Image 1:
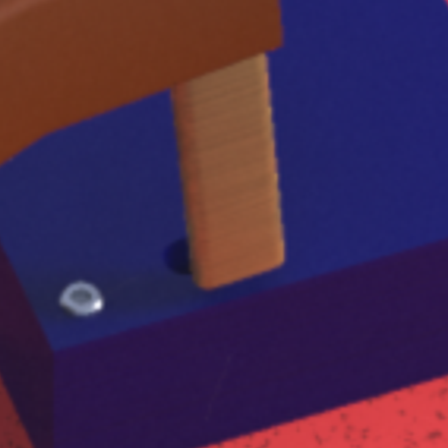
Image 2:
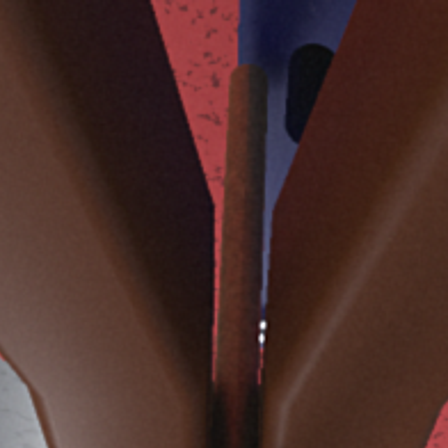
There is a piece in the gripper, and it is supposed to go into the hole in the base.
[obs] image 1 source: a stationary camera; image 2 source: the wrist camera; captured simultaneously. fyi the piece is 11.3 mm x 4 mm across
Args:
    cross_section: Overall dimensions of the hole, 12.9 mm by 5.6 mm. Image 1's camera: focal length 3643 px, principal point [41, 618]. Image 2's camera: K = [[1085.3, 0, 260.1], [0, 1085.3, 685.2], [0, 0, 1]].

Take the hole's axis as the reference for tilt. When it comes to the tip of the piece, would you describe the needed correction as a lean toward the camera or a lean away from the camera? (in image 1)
Away
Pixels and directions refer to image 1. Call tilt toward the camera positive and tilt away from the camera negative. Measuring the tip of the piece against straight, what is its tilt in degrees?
+7°
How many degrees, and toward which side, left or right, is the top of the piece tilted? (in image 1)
7 degrees, left
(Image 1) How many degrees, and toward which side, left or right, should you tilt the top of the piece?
7 degrees, right
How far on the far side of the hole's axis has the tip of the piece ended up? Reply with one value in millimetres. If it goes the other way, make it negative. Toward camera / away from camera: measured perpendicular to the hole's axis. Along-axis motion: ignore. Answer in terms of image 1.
-5.6
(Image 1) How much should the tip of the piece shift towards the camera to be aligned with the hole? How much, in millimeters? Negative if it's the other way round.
-5.6
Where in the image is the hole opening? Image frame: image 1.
[214, 248]
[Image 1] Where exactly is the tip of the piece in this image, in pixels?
[238, 267]
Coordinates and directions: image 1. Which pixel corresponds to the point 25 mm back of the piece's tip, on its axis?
[220, 98]
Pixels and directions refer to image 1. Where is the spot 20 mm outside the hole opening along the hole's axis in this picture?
[220, 131]
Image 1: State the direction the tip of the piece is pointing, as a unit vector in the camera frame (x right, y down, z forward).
[0.12, 0.69, 0.72]
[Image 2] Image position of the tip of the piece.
[247, 113]
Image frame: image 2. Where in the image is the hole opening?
[312, 98]
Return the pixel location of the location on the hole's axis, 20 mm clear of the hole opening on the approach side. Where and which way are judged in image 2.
[276, 245]
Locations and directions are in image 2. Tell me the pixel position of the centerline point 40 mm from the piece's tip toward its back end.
[235, 424]
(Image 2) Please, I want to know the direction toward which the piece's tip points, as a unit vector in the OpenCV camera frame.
[0.02, -0.92, 0.40]
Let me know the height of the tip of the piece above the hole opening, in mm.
3.3 mm
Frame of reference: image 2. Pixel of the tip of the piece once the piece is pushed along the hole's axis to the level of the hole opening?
[253, 90]
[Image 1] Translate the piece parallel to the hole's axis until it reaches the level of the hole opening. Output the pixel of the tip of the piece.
[237, 285]
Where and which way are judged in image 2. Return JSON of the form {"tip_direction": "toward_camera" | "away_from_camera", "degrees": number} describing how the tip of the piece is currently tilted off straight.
{"tip_direction": "away_from_camera", "degrees": 5}
